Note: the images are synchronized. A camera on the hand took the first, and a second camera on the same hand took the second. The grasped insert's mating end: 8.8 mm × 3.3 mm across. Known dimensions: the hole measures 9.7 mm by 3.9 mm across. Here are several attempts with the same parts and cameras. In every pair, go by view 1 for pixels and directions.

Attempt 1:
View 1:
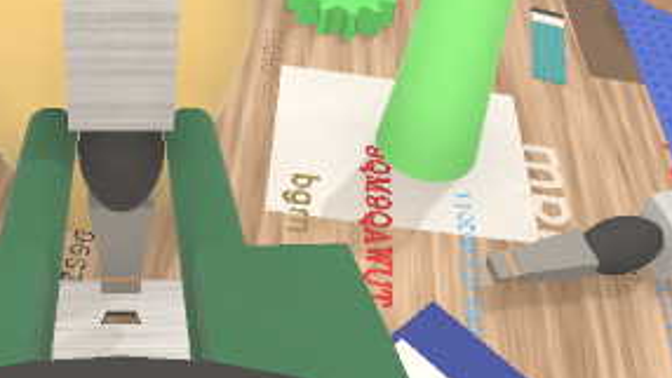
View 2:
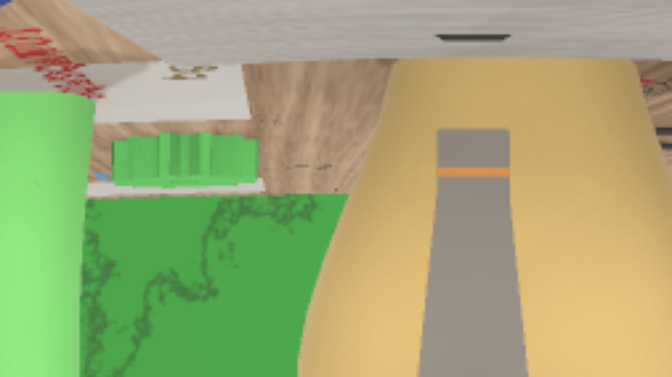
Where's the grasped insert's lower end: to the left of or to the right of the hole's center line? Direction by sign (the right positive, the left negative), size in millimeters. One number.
0

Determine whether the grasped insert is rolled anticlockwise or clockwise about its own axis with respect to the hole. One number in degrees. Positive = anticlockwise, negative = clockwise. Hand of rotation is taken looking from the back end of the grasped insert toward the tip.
0

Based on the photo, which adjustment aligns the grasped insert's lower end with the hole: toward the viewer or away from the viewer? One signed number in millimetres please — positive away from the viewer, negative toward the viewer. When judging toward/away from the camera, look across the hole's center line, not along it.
0

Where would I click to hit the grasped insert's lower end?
[121, 288]

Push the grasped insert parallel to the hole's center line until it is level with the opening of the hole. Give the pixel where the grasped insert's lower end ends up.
[121, 317]

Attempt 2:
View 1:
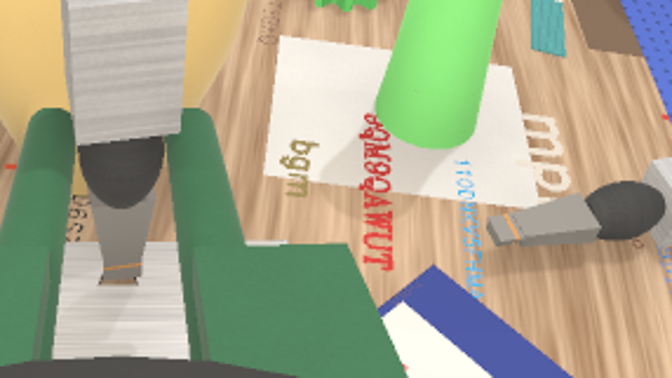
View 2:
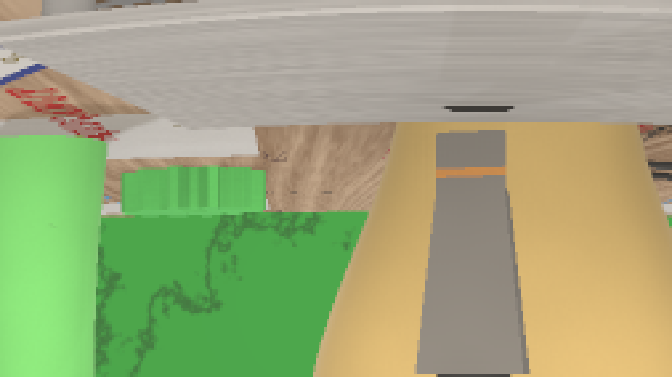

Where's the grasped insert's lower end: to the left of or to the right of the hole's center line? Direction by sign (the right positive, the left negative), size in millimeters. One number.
1

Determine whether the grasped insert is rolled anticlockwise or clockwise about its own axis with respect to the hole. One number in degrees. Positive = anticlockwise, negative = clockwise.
9

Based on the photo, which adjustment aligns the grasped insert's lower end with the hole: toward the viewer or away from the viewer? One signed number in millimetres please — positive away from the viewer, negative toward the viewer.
1

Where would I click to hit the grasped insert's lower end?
[121, 273]

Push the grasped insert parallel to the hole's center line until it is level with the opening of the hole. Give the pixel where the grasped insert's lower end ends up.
[121, 282]

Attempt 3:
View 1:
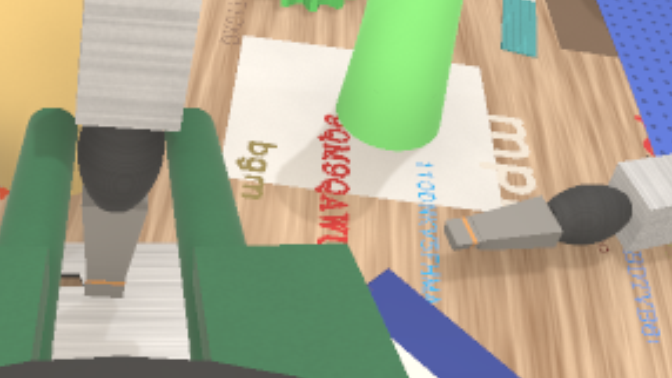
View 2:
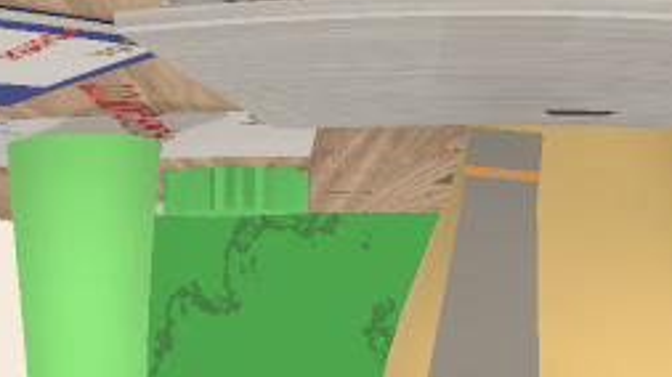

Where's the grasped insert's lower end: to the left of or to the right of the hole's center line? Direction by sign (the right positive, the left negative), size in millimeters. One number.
9

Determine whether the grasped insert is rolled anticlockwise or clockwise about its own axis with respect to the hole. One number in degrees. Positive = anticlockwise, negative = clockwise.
0

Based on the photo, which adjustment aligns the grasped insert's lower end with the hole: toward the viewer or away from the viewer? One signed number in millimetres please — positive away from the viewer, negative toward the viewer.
7

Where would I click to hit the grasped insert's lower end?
[103, 291]

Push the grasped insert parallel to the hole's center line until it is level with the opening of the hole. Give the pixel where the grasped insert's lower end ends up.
[103, 300]
